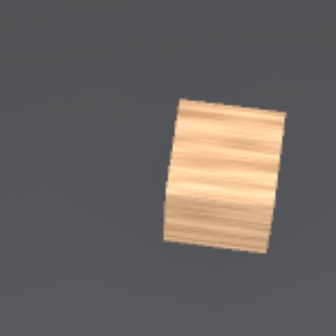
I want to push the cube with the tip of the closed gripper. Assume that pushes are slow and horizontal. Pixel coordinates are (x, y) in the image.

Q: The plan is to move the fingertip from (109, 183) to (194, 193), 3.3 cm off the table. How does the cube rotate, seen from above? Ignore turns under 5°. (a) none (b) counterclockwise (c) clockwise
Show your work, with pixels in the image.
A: In the image, it goes mostly right.
The center of mass is at (223, 177). Projected to the push's height, it's at (225, 158).
The push's line passes below the center of mass.
Pushing right, below the center of mass, turns it counterclockwise.
Answer: b
